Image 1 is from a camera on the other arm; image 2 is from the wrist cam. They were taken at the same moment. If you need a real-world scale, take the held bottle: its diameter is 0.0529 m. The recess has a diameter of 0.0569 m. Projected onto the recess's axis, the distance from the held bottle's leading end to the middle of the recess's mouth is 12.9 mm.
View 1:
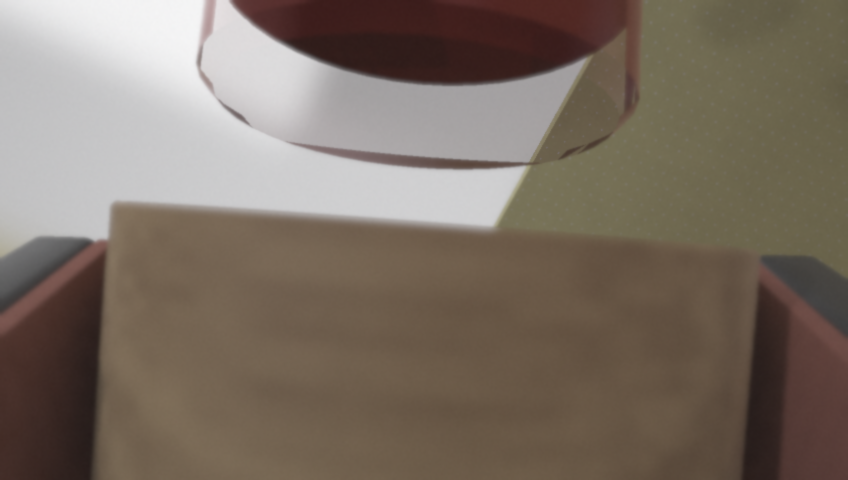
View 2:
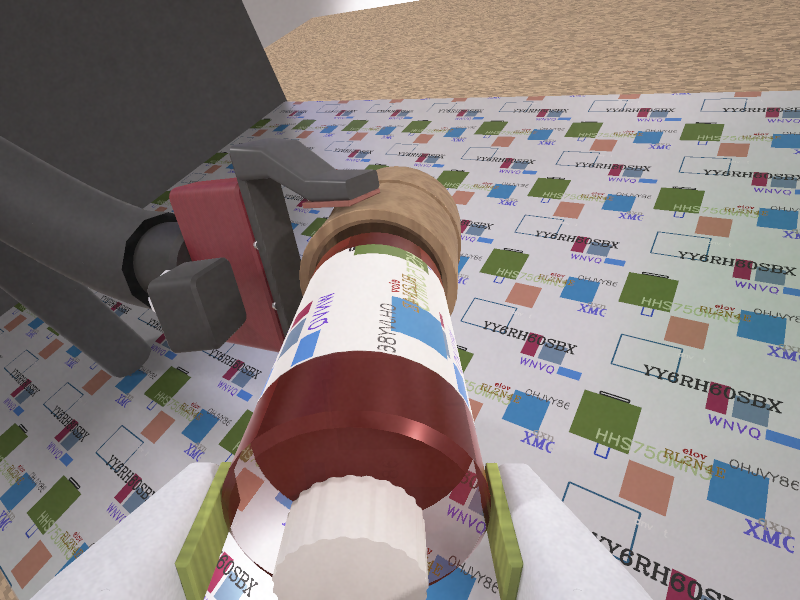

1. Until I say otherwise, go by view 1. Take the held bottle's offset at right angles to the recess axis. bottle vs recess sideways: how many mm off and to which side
3 mm, left
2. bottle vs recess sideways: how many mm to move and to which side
3 mm, right
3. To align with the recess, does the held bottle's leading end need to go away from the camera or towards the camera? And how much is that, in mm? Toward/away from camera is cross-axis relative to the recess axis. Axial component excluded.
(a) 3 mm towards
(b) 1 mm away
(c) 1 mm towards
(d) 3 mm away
a
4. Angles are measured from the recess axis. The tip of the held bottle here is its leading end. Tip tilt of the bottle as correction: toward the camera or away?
As correction, the tip should be tilted 7° away from the camera.
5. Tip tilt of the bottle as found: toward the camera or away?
As found, the tip is tilted 7° toward the camera.
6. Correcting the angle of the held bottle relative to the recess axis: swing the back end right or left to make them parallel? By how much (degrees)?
0 deg
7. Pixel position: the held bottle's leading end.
[416, 123]
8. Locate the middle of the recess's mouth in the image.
[432, 226]
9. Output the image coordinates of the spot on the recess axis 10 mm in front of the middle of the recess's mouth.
[438, 144]
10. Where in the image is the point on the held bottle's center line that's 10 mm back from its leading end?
[422, 48]
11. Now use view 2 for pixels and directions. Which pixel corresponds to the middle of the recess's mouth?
[377, 287]
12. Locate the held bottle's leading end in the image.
[377, 293]
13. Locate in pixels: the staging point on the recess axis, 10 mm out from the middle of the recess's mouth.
[373, 297]
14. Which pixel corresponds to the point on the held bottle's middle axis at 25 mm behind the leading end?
[374, 324]
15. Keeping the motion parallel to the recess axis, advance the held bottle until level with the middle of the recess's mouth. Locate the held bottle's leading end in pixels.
[382, 280]
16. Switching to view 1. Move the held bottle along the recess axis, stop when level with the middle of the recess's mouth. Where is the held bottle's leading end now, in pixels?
[408, 225]
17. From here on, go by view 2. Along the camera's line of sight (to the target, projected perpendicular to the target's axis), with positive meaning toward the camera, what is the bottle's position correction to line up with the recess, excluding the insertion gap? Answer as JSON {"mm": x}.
{"mm": -4}
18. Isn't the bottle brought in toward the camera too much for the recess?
Yes
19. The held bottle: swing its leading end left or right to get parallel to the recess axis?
right
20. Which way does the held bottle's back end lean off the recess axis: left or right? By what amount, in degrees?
6 deg right
